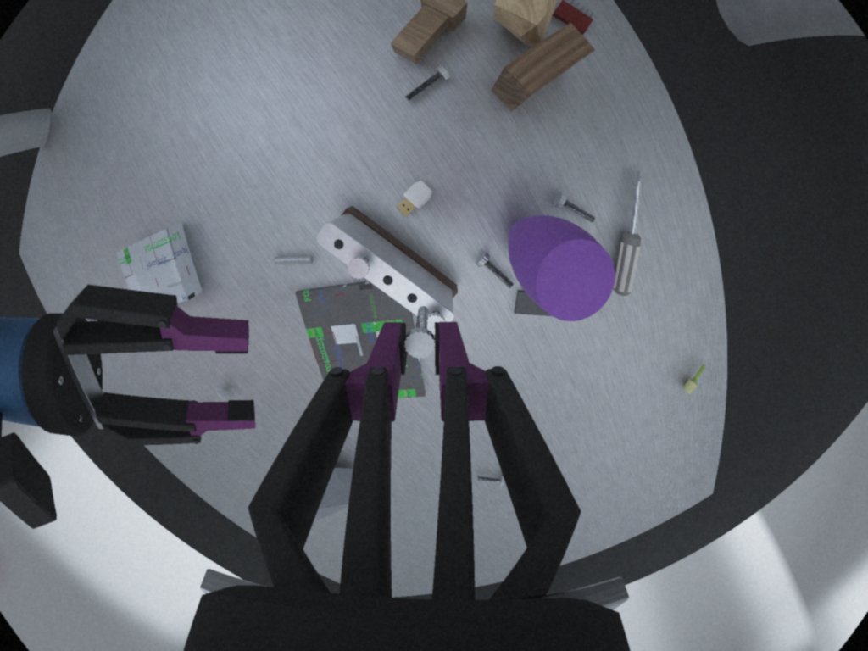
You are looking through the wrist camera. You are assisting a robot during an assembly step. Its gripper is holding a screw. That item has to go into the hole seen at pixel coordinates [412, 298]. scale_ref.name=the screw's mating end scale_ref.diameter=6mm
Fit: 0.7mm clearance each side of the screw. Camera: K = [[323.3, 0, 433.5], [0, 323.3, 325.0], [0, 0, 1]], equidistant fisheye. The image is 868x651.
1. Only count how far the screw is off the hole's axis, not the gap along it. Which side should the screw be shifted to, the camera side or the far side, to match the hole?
The far side, 13 mm.

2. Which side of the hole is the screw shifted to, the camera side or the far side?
The camera side, 13 mm.

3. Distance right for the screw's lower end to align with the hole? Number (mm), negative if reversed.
-8
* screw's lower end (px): [423, 310]
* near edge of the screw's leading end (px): [424, 305]
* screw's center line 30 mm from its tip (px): [420, 336]
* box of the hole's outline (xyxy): [407, 293, 417, 302]
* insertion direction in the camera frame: [0.04, -0.46, 0.89]
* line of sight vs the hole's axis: 23°
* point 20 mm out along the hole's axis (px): [409, 309]
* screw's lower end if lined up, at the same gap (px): [404, 327]
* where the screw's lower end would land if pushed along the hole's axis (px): [427, 283]
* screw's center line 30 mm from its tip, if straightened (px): [419, 336]
